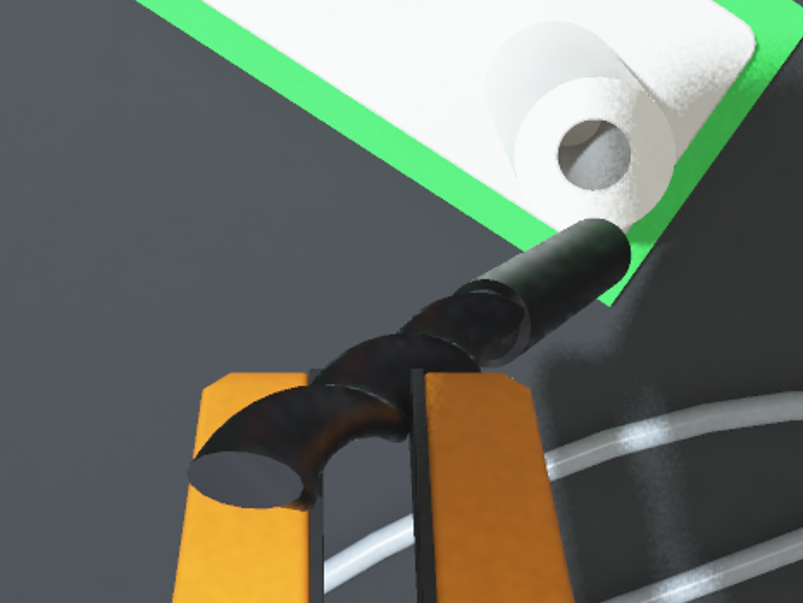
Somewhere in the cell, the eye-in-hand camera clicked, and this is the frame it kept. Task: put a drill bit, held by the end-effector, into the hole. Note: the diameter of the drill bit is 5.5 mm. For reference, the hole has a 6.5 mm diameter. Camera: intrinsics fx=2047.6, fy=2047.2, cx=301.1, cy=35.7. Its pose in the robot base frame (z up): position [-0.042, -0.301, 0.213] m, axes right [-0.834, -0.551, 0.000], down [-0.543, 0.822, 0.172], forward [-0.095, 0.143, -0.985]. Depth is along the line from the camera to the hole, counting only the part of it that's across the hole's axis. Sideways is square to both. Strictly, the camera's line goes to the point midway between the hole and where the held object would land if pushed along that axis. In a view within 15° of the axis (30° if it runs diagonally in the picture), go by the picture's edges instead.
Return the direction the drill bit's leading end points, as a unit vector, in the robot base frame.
[-0.36, -0.09, -0.93]
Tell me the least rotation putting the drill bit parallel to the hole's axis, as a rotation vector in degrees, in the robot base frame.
[5, -21, 0]
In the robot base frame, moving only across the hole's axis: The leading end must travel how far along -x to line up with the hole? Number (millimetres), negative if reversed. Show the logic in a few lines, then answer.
Move right ≈ 3.7 mm, along [-0.45, -0.89, 0.00]
Move to the far side ≈ 0.0 mm, along [-0.89, 0.45, 0.00]
x: 3.7 × -0.45 + 0.0 × -0.89 = -1.7 mm
So: +1.7
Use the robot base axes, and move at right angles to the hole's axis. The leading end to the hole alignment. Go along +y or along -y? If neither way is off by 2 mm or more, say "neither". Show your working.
Move right ≈ 3.7 mm, along [-0.45, -0.89, 0.00]
Move to the far side ≈ 0.0 mm, along [-0.89, 0.45, 0.00]
y: 3.7 × -0.89 + 0.0 × 0.45 = -3.3 mm
So: -y
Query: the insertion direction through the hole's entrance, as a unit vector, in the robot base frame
[0.00, 0.00, -1.00]
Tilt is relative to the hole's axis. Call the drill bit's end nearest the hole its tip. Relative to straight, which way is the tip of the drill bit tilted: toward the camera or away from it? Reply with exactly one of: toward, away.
away
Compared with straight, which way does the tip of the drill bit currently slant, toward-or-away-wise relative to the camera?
Away from the camera
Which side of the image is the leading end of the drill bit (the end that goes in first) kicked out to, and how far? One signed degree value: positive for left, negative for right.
-14°
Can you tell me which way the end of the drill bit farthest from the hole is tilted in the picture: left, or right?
Left
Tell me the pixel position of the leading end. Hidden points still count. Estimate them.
(597, 252)
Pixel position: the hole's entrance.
(594, 155)
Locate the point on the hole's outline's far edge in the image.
(612, 186)
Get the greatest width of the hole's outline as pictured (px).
74 px
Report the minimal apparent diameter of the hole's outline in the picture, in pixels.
71 px
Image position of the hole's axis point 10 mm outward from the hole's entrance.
(611, 183)
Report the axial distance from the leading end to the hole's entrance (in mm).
24.4 mm
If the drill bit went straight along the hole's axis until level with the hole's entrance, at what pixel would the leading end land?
(557, 176)
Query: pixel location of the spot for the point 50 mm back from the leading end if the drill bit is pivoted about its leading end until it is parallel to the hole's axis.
(733, 517)
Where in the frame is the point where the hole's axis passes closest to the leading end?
(640, 229)
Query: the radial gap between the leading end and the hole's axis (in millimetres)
3.7 mm
